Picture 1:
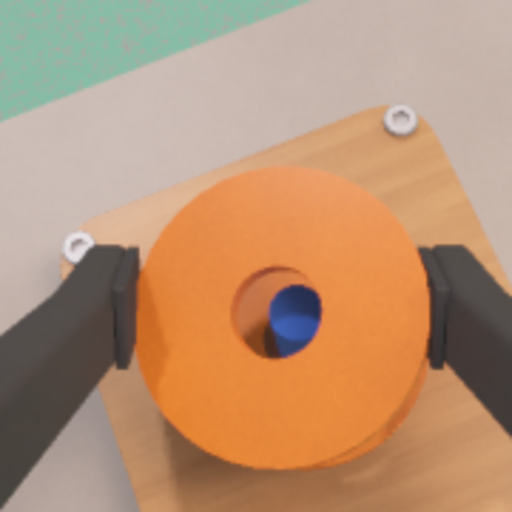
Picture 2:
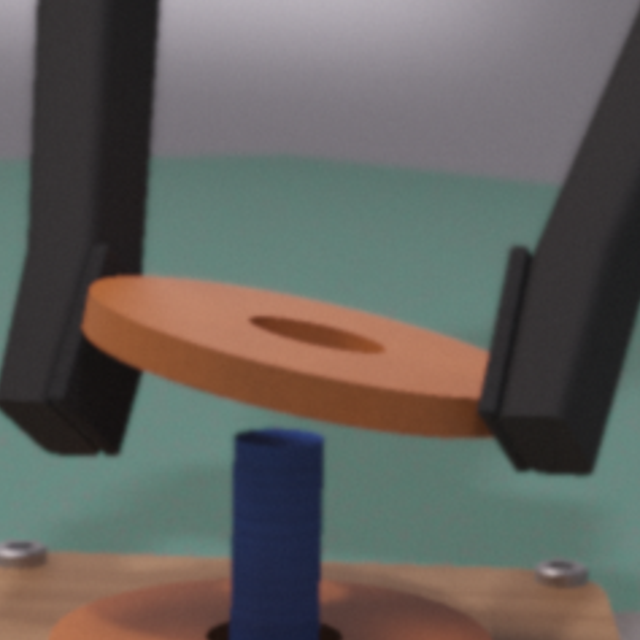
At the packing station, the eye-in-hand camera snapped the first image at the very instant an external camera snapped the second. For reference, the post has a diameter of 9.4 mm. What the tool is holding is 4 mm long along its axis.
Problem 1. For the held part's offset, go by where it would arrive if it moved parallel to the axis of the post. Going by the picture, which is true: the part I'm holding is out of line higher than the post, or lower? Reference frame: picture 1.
lower
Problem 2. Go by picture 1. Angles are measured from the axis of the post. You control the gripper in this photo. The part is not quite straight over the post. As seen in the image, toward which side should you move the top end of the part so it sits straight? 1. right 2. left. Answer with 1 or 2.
1
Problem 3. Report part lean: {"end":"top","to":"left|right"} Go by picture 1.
{"end":"top","to":"left"}
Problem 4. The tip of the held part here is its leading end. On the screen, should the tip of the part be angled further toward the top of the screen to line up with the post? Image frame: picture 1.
No
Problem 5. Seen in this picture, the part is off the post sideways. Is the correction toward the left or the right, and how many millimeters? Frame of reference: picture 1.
Toward the right, 2.1 mm
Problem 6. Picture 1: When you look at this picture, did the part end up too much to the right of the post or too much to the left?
left
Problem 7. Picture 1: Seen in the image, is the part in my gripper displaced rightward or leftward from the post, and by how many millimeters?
Leftward, 2.1 mm
